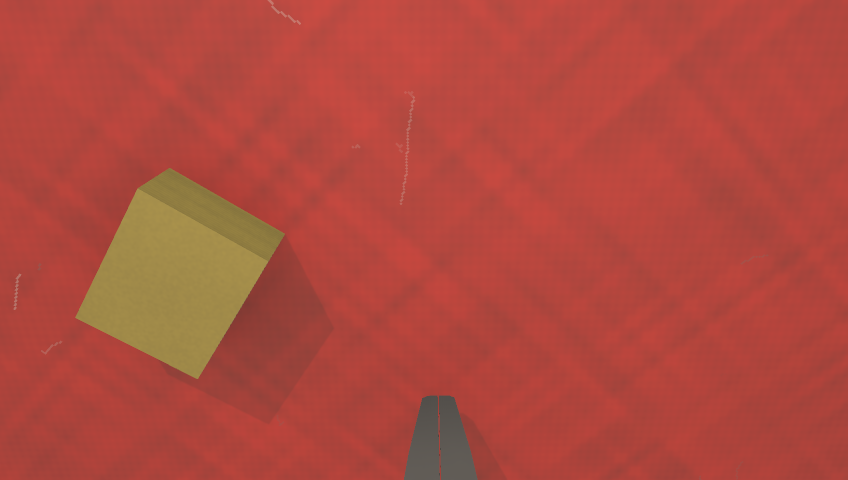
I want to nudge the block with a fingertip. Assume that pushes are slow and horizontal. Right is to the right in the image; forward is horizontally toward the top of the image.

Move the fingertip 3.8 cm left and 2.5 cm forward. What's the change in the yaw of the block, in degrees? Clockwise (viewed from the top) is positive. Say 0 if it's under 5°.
0
